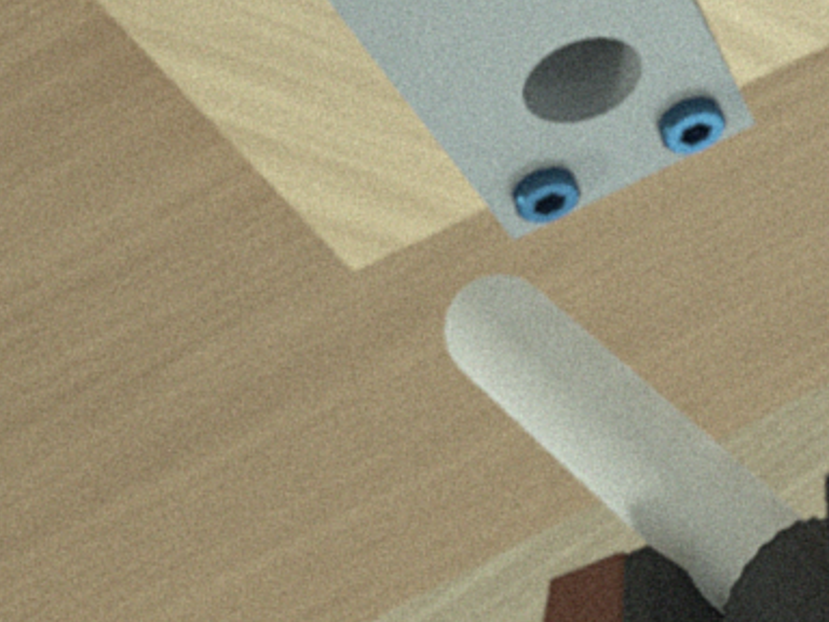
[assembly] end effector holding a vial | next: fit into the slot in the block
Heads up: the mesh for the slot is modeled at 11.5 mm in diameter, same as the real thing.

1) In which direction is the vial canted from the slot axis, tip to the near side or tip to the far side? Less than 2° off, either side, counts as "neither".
Far side

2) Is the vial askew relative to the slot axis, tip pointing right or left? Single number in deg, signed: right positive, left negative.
-23

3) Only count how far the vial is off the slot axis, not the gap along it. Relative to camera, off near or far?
Near
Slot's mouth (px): [583, 81]
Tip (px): [469, 301]
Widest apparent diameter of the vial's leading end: 49 px
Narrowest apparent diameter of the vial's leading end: 31 px
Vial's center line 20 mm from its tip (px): [619, 436]
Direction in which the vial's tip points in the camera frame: [-0.66, -0.46, 0.59]
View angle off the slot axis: 51°
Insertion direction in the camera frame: [-0.35, -0.74, 0.58]
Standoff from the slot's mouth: 22 mm
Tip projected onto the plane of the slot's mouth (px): [404, 101]
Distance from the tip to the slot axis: 17 mm
